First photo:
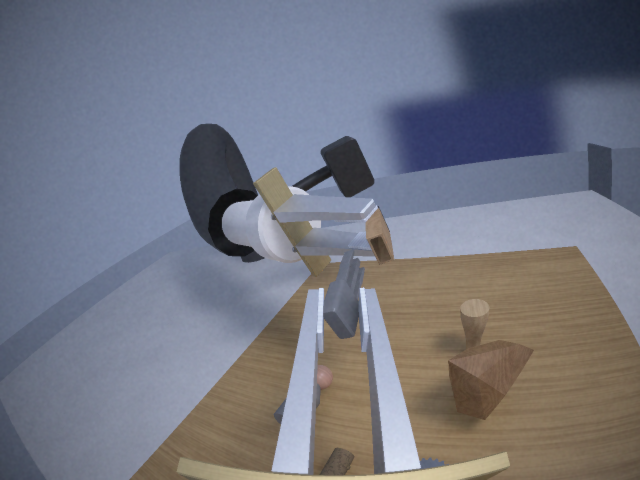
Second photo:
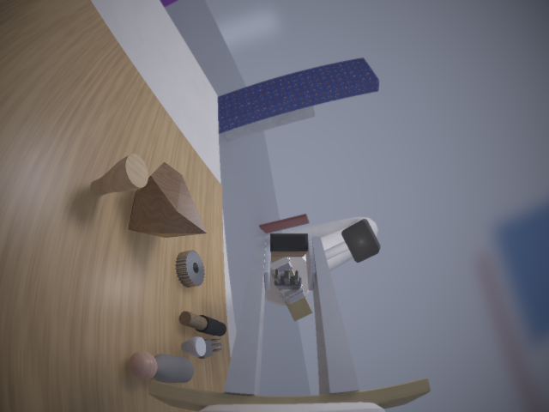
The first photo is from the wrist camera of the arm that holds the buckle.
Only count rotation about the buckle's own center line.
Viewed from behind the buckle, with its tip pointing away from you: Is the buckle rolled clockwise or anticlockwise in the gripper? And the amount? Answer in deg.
Anticlockwise, 29 deg
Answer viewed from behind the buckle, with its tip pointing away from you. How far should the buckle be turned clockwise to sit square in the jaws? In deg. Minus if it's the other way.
29
